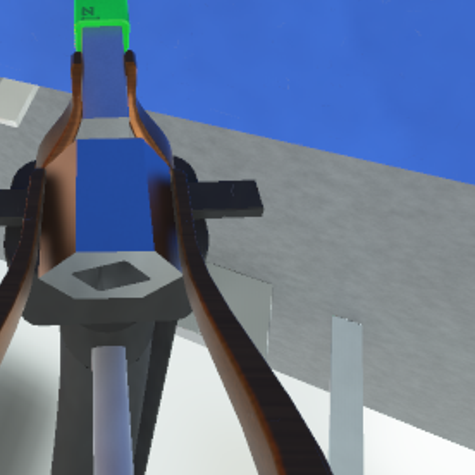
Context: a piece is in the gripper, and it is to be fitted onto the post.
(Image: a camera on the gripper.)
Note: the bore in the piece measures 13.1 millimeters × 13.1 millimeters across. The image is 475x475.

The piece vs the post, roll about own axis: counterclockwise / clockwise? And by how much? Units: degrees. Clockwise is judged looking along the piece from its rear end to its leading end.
27° counterclockwise
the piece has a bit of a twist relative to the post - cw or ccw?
ccw
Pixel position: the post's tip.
[106, 130]
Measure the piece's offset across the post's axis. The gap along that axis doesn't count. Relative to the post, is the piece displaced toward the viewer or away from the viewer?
Toward the viewer
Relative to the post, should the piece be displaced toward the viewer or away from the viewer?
Away from the viewer
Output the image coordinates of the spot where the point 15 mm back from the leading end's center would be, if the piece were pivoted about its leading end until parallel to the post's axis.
[110, 233]
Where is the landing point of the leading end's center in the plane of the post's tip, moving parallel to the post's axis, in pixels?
[105, 119]
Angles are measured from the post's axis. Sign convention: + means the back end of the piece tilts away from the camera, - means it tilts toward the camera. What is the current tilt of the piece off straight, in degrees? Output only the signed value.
-2
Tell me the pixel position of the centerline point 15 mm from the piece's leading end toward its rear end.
[109, 232]
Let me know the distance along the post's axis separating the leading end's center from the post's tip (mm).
12.2
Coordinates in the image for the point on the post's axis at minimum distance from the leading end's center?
[107, 175]
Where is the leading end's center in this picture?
[107, 166]
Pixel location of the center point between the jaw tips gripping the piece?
[108, 174]
